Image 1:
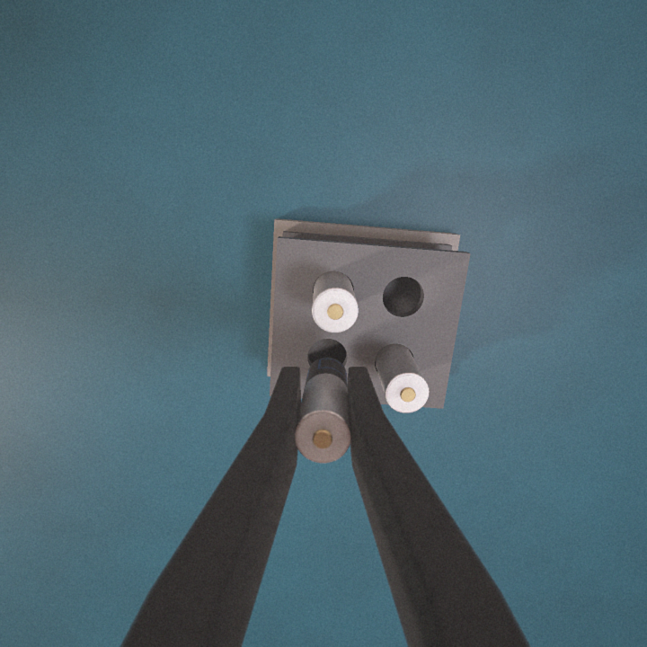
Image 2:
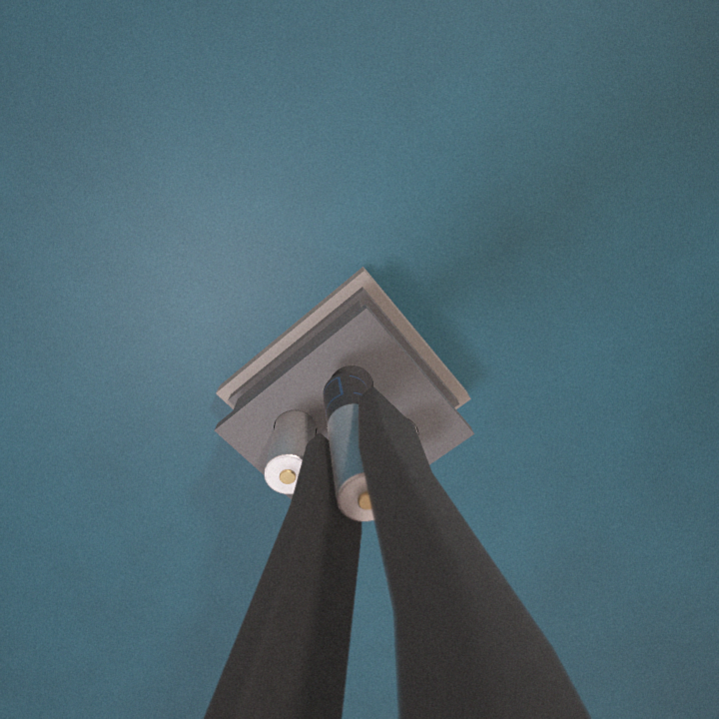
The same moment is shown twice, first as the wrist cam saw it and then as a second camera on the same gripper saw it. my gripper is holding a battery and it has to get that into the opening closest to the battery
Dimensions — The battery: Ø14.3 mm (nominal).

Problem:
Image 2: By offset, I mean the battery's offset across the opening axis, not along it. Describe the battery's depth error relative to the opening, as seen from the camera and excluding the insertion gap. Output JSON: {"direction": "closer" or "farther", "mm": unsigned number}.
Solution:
{"direction": "closer", "mm": 3}
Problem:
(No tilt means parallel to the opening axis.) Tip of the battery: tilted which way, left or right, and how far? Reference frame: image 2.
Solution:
5° to the left
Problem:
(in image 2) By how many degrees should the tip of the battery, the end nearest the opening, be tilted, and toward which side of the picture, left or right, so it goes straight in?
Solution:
5° to the right
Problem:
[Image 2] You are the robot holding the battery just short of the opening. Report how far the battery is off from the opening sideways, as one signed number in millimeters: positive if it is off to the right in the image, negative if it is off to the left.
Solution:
-2 mm
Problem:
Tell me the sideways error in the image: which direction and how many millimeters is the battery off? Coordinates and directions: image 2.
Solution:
Left, 2 mm
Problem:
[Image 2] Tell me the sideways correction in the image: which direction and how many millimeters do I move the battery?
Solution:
Right, 2 mm
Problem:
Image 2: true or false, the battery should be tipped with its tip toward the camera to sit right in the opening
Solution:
false
